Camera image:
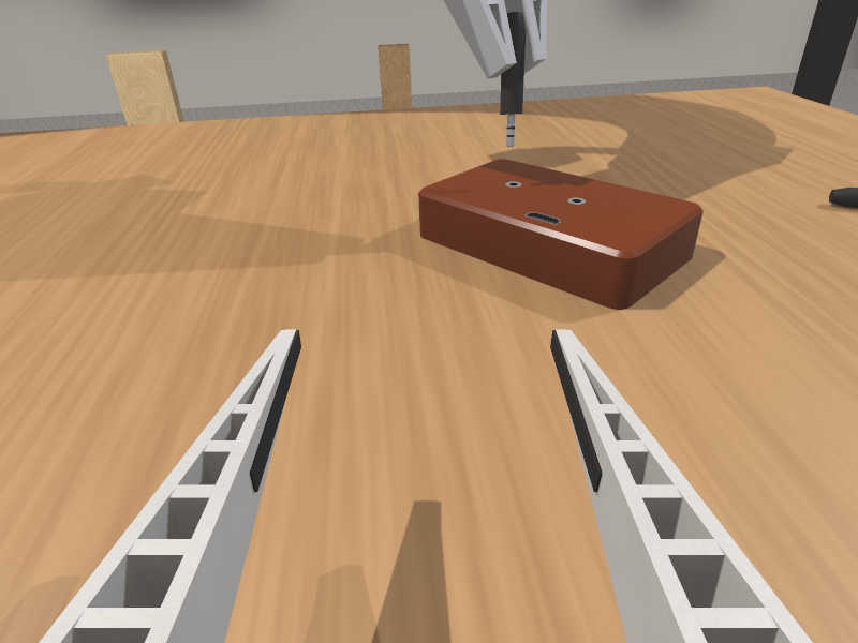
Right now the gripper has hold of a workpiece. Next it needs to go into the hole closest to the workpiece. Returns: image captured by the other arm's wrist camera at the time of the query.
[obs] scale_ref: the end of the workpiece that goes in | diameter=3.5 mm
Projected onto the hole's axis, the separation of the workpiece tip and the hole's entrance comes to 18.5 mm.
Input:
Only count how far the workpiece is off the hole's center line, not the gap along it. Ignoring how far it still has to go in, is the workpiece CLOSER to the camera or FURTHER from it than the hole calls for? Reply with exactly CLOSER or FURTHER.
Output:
CLOSER

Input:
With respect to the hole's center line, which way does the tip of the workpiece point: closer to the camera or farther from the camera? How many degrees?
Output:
closer, 13°

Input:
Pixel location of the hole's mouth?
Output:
(513, 184)

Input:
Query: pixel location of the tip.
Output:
(510, 146)

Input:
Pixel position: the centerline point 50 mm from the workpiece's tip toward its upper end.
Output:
(514, 24)

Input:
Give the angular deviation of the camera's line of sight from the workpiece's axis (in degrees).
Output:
88°

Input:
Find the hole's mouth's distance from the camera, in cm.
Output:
28.9 cm

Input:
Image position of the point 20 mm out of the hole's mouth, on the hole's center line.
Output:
(515, 142)

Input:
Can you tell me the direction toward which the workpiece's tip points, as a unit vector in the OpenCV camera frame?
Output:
[0.01, 0.94, 0.33]

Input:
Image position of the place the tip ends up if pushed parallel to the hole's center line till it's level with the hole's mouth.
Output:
(508, 186)

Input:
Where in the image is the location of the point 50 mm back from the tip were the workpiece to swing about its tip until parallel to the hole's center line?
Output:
(515, 24)

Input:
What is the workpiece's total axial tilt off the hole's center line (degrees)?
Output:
13°
